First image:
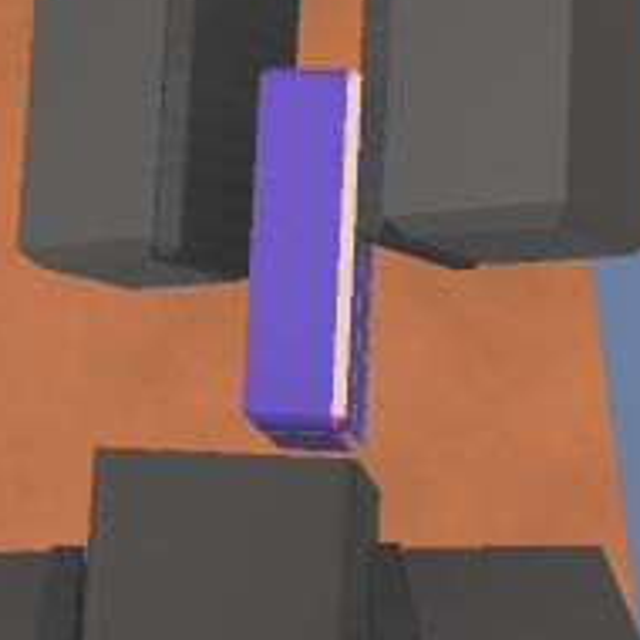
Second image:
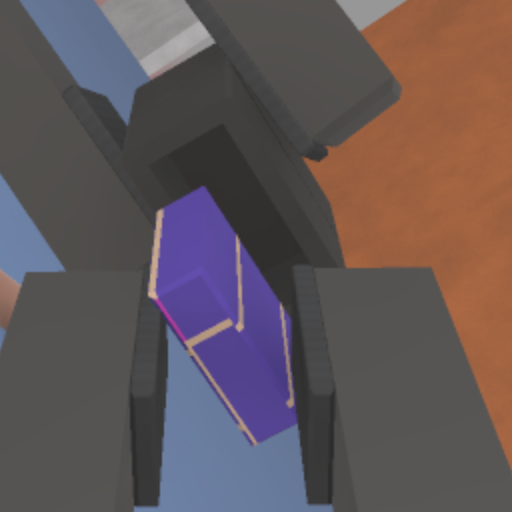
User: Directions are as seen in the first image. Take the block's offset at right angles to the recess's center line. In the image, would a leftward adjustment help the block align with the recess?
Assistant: Yes

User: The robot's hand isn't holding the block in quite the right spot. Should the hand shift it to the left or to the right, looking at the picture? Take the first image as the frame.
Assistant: It should shift it to the left.

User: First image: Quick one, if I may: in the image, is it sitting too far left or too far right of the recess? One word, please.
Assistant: right

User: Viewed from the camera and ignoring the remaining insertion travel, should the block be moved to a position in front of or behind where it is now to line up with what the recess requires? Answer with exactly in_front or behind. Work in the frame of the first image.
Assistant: in_front

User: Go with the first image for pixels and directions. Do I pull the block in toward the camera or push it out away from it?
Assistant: Pull it in toward the camera, 2.3 mm.

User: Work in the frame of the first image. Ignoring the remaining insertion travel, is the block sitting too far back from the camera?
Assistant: Yes.
